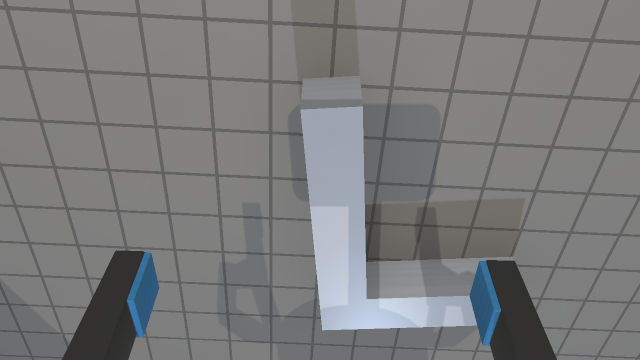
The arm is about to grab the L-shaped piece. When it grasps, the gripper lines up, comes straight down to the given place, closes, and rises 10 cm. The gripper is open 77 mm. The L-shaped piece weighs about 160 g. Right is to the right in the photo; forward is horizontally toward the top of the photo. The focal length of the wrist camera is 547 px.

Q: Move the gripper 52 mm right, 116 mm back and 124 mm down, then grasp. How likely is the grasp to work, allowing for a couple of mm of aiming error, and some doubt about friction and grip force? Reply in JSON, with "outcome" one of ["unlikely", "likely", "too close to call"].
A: {"outcome": "unlikely"}

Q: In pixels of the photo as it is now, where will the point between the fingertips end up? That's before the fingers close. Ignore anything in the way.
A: (414, 252)

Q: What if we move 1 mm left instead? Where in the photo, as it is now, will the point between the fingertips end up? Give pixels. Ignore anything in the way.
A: (310, 273)

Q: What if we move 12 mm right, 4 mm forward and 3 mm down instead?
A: (366, 253)

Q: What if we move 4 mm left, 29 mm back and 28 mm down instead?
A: (305, 270)

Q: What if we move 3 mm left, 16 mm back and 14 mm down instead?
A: (306, 274)

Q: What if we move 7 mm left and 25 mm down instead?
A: (290, 207)

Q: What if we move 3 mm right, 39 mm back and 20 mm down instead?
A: (325, 313)

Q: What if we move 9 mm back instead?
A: (315, 297)
